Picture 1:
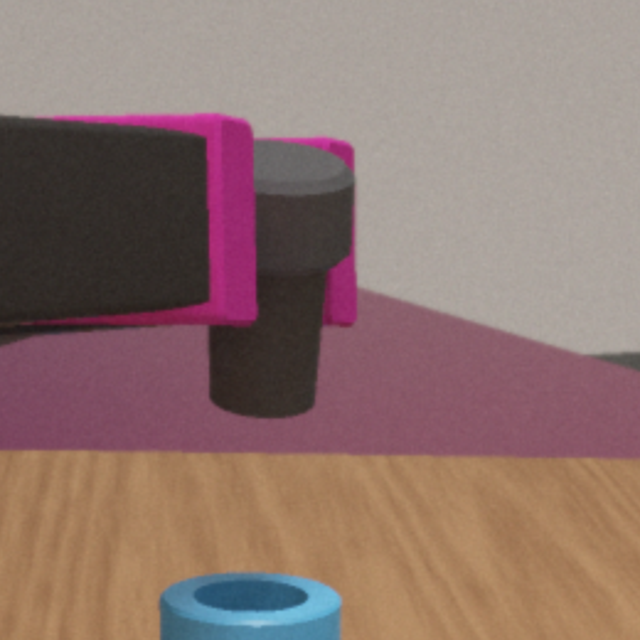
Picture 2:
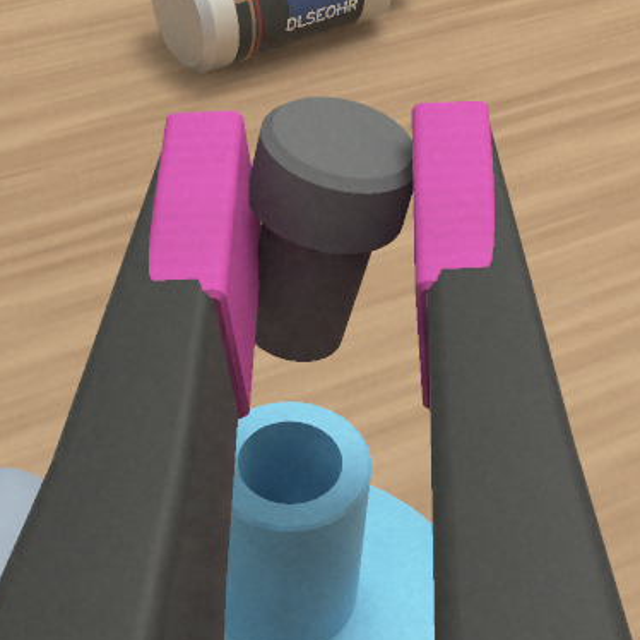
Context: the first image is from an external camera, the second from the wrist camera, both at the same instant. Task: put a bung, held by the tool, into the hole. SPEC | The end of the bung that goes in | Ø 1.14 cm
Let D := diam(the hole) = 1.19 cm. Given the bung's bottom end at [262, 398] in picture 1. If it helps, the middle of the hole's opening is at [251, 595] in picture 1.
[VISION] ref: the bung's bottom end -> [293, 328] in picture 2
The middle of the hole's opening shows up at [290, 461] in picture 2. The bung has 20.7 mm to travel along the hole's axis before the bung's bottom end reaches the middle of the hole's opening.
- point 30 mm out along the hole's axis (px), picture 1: [252, 306]
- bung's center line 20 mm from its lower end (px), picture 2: [334, 173]
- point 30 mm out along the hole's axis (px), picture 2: [302, 269]
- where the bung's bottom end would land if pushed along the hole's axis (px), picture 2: [285, 455]
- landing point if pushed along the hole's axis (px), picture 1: [260, 595]

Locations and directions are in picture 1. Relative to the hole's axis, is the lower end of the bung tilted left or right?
left

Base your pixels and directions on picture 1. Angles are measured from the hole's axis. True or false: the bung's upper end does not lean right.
false

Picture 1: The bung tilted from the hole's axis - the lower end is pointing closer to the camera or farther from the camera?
farther

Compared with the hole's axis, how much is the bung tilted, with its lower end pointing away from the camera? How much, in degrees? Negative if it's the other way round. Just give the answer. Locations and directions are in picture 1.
11
